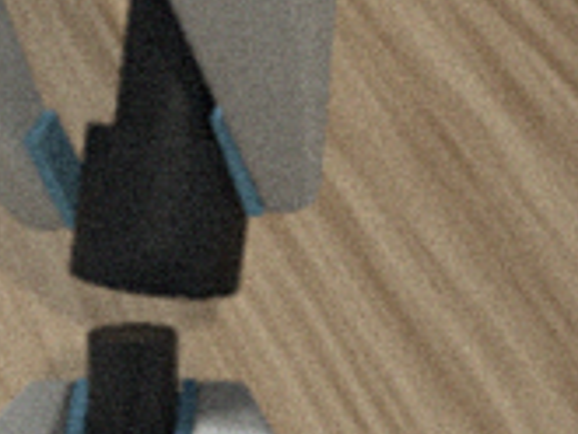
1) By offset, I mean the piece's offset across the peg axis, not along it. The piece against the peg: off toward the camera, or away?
away

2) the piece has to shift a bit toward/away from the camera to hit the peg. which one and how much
toward, 8.3 mm

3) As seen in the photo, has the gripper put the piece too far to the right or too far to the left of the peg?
It has put it too far to the right.

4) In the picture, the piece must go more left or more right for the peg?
More left

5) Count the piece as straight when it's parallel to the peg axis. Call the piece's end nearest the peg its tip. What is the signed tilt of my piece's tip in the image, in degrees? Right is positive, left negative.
-8°
